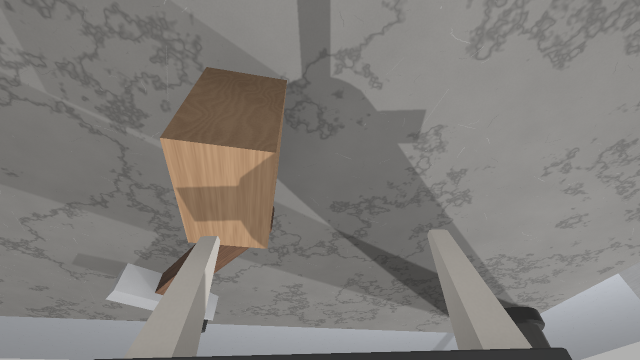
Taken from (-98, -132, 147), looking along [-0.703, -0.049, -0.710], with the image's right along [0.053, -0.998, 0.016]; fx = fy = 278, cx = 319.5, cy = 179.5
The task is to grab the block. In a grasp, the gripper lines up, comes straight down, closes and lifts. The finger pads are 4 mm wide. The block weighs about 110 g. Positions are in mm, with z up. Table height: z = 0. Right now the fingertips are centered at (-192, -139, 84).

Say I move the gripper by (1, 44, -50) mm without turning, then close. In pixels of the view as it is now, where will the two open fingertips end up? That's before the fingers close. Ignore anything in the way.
(156, 153) and (318, 148)

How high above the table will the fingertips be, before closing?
34 mm

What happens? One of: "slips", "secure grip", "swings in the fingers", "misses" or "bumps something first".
secure grip
